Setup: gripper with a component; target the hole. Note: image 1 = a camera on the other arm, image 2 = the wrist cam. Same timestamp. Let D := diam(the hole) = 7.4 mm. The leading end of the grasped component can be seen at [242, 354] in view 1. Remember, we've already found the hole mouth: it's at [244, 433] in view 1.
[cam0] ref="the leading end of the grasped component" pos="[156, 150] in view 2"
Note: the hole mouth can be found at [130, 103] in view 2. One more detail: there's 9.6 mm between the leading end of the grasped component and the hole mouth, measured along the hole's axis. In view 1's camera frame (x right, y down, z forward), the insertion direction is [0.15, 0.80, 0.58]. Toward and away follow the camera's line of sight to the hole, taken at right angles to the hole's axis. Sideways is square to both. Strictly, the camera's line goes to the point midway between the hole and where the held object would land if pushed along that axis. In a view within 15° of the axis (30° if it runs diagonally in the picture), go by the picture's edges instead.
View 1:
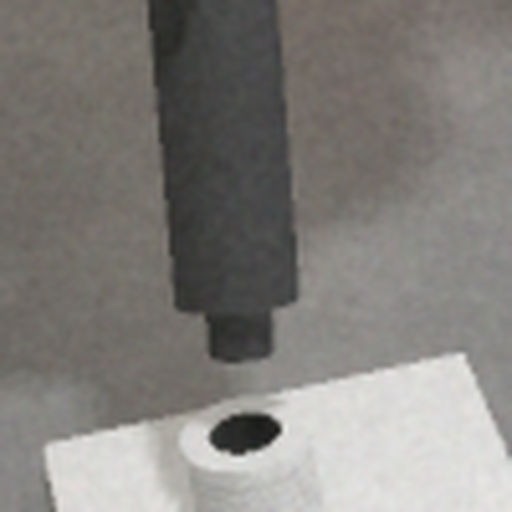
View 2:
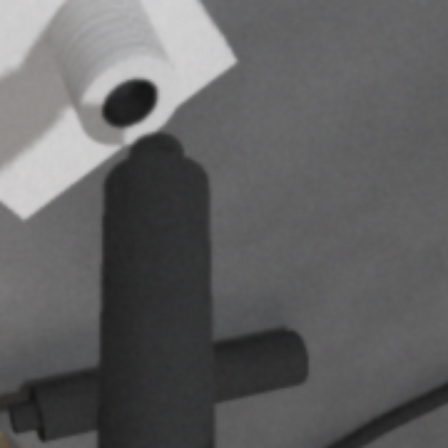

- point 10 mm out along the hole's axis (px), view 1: [229, 349]
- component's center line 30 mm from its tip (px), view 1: [216, 48]
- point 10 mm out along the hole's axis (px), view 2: [156, 161]
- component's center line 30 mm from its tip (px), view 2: [156, 375]
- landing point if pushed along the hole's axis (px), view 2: [130, 95]
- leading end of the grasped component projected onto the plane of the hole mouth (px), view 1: [256, 434]

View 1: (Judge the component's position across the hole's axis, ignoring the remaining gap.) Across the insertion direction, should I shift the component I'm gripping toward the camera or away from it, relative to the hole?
I should shift it away from the camera.

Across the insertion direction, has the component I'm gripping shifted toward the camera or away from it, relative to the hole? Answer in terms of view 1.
It has shifted toward the camera.

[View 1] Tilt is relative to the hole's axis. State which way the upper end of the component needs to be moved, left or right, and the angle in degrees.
Left, 5 degrees

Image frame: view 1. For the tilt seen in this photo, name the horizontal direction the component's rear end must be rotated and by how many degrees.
Left, 5°

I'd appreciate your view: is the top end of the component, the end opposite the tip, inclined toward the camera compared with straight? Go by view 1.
No

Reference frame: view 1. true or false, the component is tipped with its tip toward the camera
true
